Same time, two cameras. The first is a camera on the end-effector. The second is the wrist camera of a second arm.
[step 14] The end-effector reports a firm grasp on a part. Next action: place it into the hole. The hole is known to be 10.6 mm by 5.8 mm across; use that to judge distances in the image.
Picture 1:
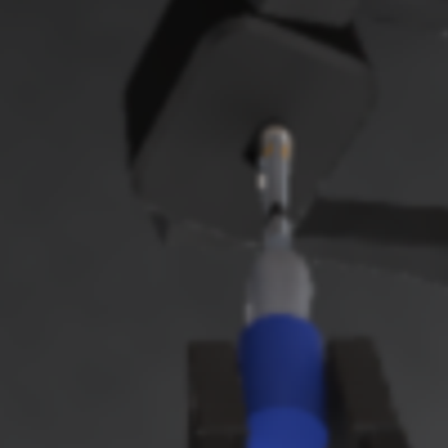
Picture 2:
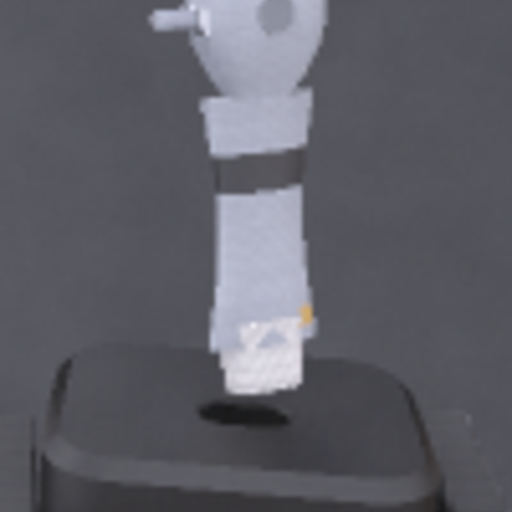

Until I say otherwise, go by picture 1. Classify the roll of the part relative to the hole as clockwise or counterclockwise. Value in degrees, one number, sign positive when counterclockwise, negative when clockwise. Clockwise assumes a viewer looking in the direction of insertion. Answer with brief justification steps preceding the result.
Across its leading end, its midline runs from (261, 147) to (286, 148)
Matched to the hole, that would run from (262, 143) to (284, 152)
So it's rolled about 25° counterclockwise
Answer: 25

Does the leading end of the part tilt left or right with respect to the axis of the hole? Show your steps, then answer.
Leading end at (273, 147)
50 mm back along its center line: (278, 330)
If it were straight, that would be at (317, 316)
The difference has a component of 41.0 px left
At about 6.53 px/mm, that's 41.0 / 6.53 = 6.3 mm
Its tail end leans asin(6.3 / 50) = 7° that way, so its leading end points right
Answer: right

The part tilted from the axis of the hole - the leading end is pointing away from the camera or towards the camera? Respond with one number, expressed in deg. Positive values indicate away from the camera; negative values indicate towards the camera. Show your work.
Leading end at (273, 147)
50 mm back along its center line: (278, 330)
If it were straight, that would be at (317, 316)
The difference has a component of 6.2 px away from the camera
At about 4.92 px/mm, that's 6.2 / 4.92 = 1.3 mm
Its tail end leans asin(1.3 / 50) = 1° that way, so its leading end points towards the camera
Answer: -1

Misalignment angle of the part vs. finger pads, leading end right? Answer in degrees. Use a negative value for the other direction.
7

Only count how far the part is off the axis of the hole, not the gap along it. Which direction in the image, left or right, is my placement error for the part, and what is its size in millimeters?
Right, 1.3 mm

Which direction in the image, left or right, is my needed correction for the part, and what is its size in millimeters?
Left, 1.3 mm

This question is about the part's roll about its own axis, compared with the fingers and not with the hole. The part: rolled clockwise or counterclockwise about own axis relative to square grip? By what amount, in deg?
0 deg

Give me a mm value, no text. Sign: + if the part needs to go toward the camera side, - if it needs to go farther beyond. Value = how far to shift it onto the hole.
-1.5

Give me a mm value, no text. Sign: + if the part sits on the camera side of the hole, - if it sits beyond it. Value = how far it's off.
1.5
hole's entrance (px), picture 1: (265, 144)
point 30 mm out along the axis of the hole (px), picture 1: (288, 236)
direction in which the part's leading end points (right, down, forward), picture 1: [0.10, -0.64, 0.76]
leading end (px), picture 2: (263, 384)
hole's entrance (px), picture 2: (244, 413)
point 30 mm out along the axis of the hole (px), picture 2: (266, 170)
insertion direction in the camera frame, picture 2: [-0.02, 0.94, 0.35]
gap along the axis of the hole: 4.0 mm
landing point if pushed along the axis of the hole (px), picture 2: (260, 415)
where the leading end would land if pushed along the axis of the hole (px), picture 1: (270, 136)
